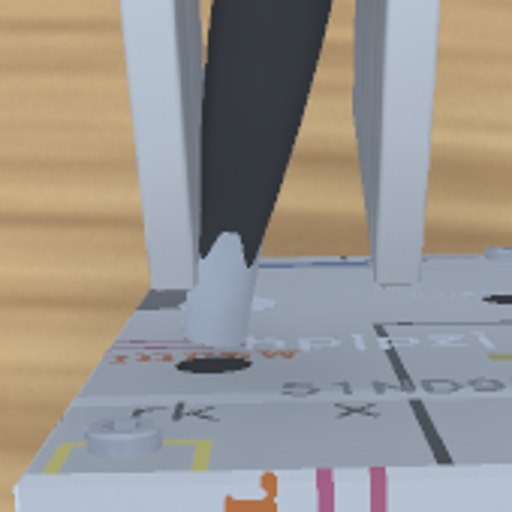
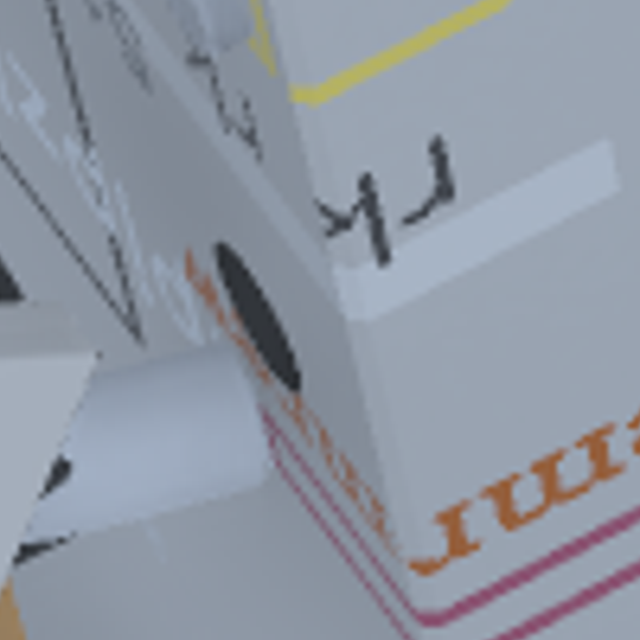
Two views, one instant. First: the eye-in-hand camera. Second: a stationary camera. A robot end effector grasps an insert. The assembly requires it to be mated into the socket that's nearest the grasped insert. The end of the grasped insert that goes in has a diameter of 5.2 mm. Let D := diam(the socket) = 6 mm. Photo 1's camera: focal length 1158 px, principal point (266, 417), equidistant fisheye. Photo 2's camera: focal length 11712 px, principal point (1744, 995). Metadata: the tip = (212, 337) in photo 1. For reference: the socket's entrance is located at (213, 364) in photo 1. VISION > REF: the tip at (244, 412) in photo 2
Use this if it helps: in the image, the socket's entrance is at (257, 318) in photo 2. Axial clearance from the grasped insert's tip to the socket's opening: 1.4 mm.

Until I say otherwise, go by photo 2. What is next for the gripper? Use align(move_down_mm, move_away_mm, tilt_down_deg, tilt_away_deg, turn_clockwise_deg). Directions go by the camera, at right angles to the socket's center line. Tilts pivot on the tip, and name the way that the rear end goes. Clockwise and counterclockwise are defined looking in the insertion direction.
align(-2.7, -3.1, 13, -2, 0)
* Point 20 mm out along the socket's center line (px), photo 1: (205, 103)
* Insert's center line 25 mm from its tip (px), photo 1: (267, 27)
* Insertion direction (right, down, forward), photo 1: [0.02, 0.97, 0.26]
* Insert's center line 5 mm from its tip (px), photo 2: (106, 449)
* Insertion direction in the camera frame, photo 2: [0.84, -0.47, 0.28]
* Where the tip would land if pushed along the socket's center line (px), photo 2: (279, 394)
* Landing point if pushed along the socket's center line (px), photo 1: (213, 354)
